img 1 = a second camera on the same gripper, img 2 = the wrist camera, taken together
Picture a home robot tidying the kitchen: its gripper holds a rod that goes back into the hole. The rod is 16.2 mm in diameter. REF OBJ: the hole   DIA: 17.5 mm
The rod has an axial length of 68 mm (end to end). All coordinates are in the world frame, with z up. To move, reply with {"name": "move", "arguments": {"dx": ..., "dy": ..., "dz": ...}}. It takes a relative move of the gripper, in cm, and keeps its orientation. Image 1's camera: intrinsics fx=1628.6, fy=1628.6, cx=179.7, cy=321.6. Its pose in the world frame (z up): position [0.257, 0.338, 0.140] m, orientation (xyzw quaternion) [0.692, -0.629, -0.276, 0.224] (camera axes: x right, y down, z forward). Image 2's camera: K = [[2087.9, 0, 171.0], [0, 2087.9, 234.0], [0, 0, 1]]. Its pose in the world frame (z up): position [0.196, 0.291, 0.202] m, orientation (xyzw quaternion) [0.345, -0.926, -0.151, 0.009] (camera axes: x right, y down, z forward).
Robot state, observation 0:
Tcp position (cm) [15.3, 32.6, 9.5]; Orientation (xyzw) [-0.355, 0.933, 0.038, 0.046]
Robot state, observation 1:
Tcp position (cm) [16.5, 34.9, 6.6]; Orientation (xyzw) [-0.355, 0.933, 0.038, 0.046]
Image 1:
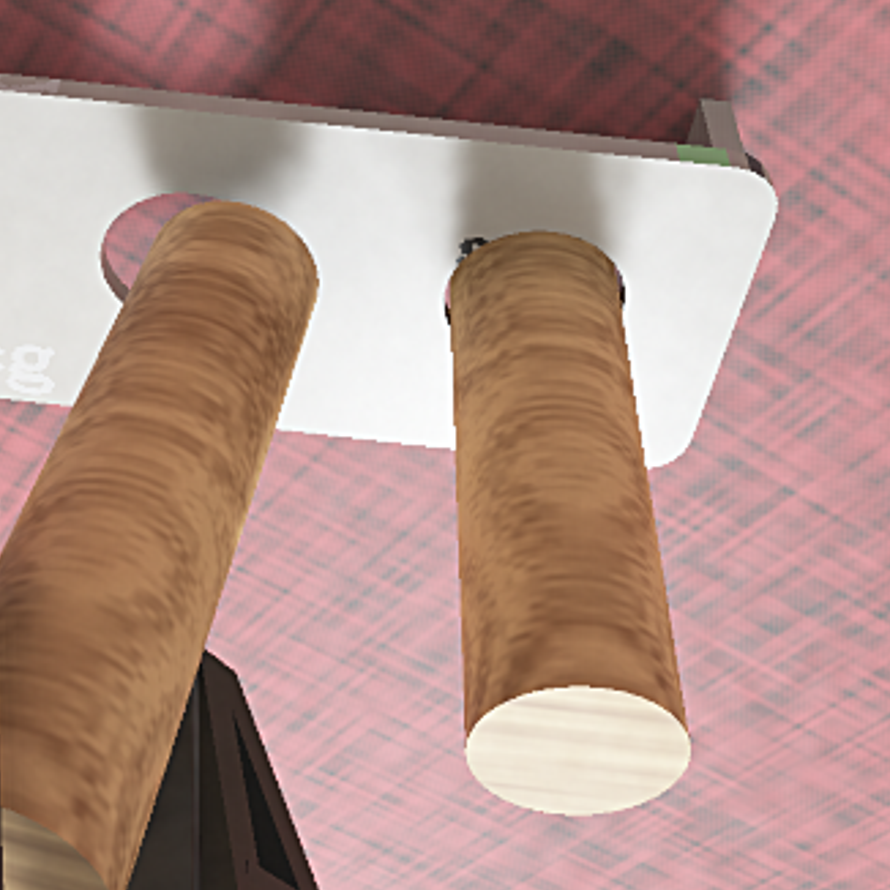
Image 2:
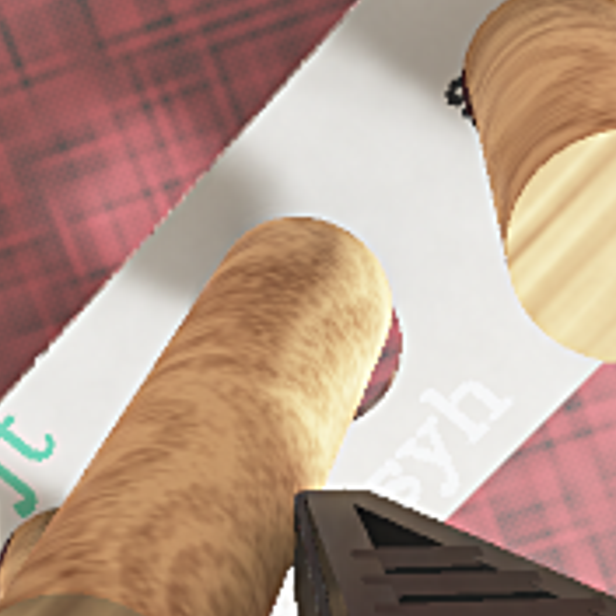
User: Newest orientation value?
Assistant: [-0.355, 0.933, 0.038, 0.046]

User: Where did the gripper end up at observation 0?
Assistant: [15.3, 32.6, 9.5]

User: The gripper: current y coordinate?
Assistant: 34.9
